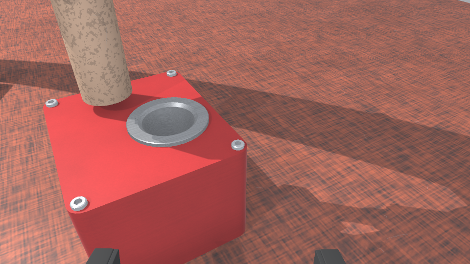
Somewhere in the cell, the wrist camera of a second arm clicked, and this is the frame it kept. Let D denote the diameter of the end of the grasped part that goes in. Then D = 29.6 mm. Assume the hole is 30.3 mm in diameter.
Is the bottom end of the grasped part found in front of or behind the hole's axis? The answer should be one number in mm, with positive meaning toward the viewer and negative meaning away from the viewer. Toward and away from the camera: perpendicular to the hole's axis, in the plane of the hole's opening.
-31.6
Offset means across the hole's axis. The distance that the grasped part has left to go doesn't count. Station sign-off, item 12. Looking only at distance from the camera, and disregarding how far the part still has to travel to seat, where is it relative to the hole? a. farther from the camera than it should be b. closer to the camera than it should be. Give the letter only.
a
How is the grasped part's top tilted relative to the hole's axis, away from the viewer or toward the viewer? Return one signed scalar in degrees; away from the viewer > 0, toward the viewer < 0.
1
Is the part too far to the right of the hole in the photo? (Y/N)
N
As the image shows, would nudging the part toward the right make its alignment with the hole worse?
No
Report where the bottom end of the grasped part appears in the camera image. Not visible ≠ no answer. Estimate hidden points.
(107, 93)
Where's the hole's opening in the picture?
(167, 117)
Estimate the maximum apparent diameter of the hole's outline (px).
53 px
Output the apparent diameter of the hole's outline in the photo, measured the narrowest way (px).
29 px
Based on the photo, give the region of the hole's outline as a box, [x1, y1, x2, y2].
[141, 104, 194, 133]
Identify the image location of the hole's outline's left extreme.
(141, 123)
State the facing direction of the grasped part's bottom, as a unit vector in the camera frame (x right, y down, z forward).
[0.02, 0.81, 0.59]
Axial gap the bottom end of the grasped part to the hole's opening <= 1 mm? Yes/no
no
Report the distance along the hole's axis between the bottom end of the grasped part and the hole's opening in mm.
5.0 mm
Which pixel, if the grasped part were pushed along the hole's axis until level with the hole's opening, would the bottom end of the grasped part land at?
(109, 100)
